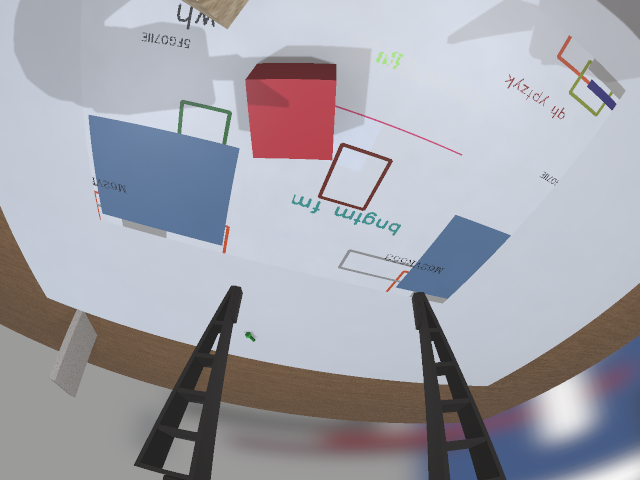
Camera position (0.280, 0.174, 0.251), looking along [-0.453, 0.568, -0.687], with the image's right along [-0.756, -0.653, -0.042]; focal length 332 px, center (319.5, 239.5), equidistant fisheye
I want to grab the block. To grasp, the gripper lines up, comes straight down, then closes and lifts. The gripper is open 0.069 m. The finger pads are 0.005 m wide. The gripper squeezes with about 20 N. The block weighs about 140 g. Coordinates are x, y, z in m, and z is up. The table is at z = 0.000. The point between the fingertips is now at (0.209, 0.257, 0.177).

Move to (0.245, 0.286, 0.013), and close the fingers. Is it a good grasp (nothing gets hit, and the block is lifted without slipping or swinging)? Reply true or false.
false
